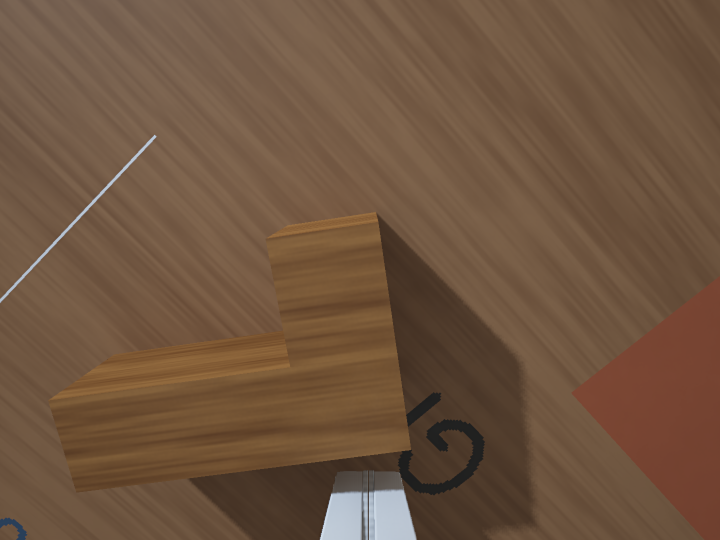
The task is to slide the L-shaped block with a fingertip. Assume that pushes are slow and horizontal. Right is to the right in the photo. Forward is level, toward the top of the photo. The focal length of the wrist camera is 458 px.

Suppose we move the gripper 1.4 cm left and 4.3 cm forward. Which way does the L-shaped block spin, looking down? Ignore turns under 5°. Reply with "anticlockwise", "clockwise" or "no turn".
anticlockwise
